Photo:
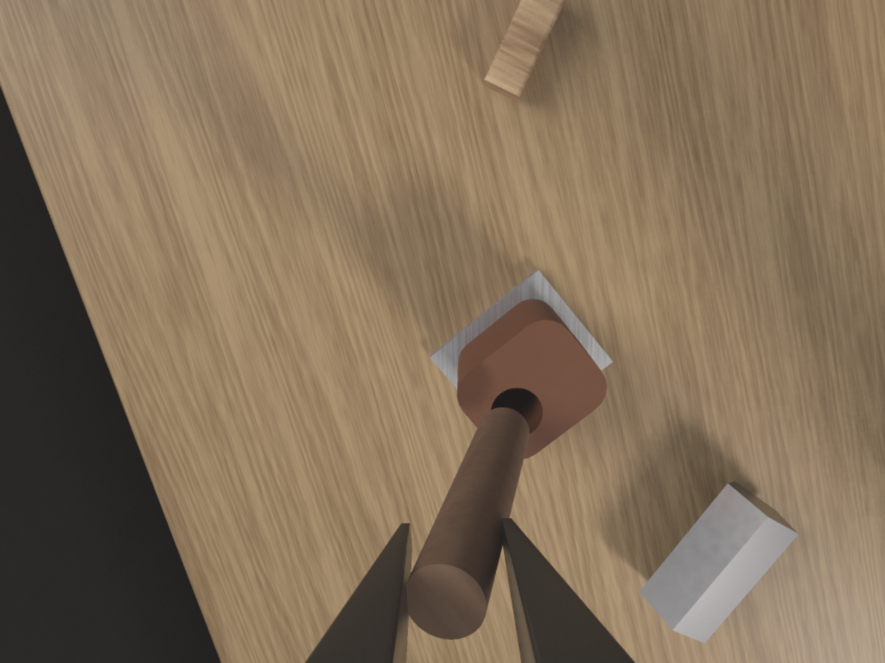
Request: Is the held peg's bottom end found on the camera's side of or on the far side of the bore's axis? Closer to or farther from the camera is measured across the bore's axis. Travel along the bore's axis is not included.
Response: far side
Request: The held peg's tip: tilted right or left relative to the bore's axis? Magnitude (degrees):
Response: right, 10.6°
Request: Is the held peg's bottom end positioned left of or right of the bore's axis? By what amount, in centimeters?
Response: left, 0.6 cm
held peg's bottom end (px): [504, 431]
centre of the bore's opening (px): [516, 412]
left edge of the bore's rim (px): [491, 417]
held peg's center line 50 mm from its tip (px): [483, 491]
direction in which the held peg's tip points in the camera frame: [0.21, -0.22, 0.95]
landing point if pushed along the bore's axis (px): [502, 419]
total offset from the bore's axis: 0.6 cm
